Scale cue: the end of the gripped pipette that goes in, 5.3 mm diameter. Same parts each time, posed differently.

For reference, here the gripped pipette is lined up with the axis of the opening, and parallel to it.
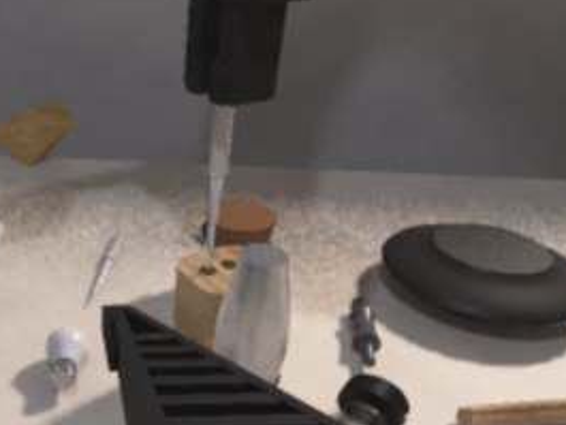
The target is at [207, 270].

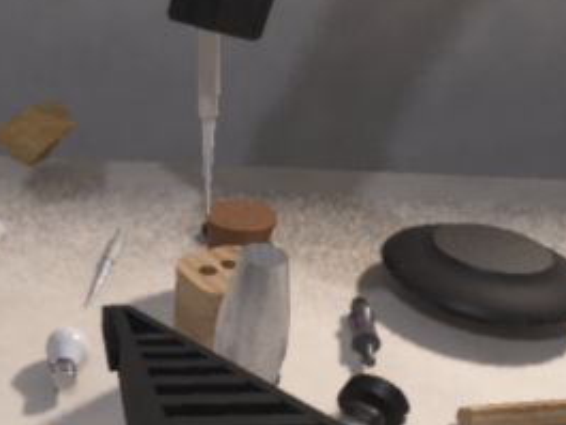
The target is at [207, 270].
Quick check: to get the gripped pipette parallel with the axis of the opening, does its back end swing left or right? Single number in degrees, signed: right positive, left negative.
+4
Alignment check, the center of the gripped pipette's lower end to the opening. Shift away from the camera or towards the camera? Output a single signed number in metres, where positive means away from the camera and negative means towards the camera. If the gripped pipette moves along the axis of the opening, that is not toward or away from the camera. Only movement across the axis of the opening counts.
-0.004
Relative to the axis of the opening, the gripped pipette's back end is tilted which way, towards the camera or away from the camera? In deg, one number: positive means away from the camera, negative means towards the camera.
-8
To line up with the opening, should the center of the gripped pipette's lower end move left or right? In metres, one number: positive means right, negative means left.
+0.003
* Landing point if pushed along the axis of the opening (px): [202, 265]

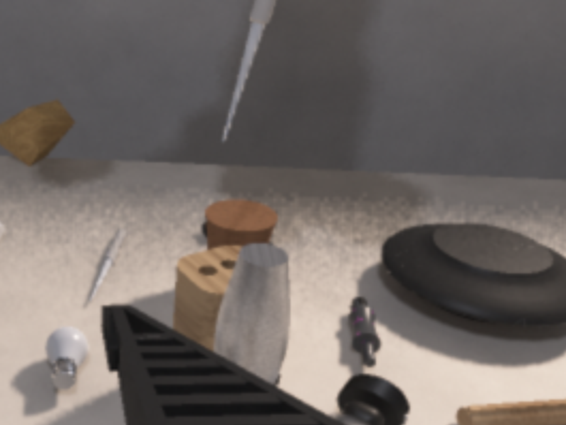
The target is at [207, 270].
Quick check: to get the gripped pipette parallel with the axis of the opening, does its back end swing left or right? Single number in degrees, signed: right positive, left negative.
-11
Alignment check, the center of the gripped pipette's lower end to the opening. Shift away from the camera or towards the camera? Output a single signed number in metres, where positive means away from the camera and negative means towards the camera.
-0.007
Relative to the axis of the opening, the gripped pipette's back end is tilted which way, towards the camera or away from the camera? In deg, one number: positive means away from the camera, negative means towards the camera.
+10
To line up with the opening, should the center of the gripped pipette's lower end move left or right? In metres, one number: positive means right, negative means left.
-0.001
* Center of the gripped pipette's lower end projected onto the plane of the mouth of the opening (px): [210, 263]

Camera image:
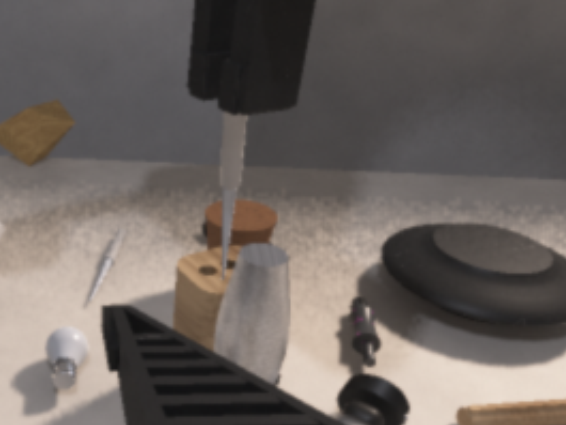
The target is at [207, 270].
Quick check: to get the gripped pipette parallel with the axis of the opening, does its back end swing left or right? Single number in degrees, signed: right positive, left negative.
+2
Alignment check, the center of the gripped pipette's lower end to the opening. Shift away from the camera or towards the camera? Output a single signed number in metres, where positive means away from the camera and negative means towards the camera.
+0.024
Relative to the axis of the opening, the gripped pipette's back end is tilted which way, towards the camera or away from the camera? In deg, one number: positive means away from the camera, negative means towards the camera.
-11
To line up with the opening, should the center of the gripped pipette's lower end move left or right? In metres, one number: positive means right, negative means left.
-0.007
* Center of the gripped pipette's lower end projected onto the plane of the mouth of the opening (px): [220, 300]

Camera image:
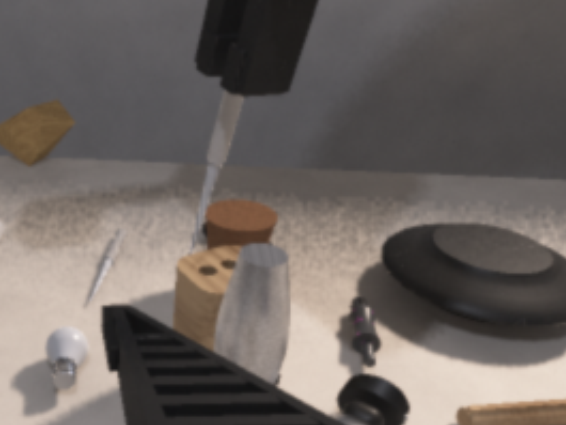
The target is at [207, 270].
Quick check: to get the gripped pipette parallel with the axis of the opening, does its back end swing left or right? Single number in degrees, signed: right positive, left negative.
-9
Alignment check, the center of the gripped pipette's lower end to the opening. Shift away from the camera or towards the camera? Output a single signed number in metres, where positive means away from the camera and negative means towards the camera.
+0.005
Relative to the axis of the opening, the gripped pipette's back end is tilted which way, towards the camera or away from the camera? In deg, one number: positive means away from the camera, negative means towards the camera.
-5
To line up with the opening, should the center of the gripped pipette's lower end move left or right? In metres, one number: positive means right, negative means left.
+0.009
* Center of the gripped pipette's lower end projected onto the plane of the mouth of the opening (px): [188, 274]

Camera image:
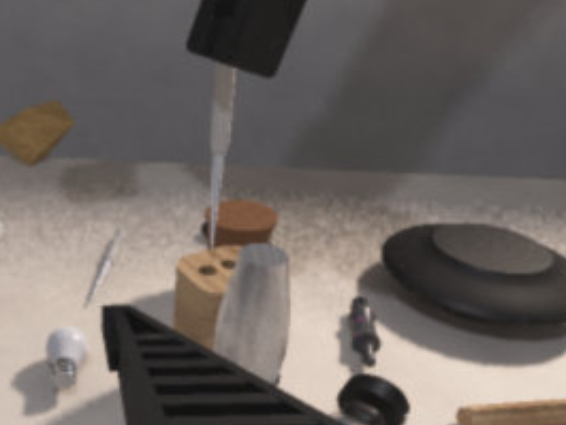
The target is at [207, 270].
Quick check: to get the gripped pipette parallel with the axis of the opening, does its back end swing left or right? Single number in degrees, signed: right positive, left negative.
+1
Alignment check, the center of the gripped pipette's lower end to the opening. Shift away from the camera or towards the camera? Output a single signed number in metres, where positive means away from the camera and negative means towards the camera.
+0.003
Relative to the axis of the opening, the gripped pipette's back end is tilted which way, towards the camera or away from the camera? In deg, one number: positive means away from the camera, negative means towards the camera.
-1
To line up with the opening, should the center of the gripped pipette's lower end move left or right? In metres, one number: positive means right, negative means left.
0.000
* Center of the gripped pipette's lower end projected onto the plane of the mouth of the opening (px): [208, 274]

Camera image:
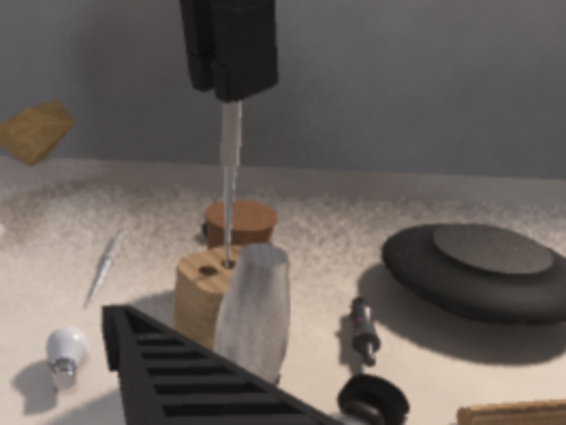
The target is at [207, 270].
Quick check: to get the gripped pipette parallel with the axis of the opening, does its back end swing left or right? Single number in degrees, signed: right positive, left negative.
+4
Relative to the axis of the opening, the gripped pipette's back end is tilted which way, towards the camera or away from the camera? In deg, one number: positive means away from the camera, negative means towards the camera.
+7
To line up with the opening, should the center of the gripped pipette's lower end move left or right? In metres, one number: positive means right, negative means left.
-0.008
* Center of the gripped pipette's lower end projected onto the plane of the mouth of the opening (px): [226, 270]

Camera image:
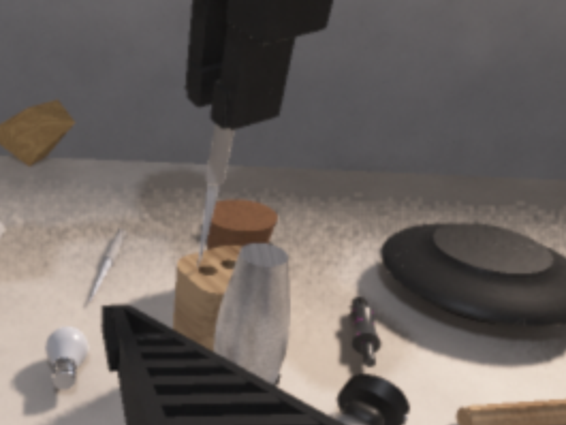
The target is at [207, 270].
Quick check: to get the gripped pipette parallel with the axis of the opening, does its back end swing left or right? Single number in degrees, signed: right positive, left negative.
-4
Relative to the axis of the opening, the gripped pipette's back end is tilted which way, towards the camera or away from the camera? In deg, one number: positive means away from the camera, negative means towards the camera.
-10
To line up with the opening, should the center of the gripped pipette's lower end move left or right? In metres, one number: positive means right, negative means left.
+0.005
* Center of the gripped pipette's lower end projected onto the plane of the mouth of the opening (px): [198, 269]
